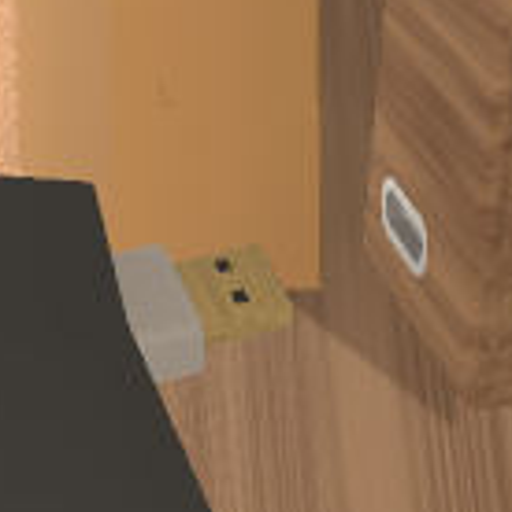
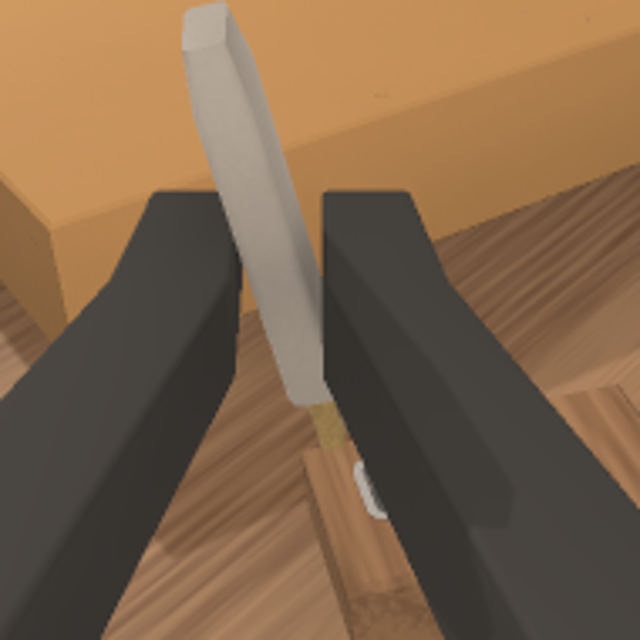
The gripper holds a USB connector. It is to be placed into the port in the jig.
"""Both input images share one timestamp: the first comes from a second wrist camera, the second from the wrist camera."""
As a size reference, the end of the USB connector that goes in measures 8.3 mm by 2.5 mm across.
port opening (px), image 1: (403,225)
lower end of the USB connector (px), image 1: (275,283)
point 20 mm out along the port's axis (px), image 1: (129,233)
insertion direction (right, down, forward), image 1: [1.00, -0.02, 0.07]
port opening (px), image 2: (382,486)
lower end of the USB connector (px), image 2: (332,421)
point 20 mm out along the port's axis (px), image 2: (363,316)
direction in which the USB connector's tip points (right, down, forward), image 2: [0.24, 0.82, 0.52]
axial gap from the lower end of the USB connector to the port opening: 9.2 mm
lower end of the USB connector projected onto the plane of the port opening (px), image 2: (342,498)
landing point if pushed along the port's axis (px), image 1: (399,279)
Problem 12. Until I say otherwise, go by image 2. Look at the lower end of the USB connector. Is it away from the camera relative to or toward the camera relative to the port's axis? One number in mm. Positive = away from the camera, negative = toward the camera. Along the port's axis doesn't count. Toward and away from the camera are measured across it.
-1.0
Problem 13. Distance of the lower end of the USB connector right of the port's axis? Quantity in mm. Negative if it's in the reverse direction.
-4.1
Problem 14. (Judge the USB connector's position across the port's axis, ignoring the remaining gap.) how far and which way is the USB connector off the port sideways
4.1 mm left
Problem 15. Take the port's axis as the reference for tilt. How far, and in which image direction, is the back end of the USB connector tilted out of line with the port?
8° to the left
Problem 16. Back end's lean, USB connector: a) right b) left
b
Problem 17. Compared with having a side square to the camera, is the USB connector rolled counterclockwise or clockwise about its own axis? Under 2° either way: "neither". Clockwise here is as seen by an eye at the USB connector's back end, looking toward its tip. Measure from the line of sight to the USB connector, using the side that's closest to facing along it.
clockwise
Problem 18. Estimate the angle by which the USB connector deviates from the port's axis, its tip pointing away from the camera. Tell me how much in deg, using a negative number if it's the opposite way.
8
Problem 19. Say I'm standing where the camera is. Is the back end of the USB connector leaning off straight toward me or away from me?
Toward
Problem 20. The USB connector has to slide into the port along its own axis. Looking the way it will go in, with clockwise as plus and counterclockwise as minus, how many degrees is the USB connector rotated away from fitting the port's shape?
+11°
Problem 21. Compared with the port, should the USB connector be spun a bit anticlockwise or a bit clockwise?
anticlockwise
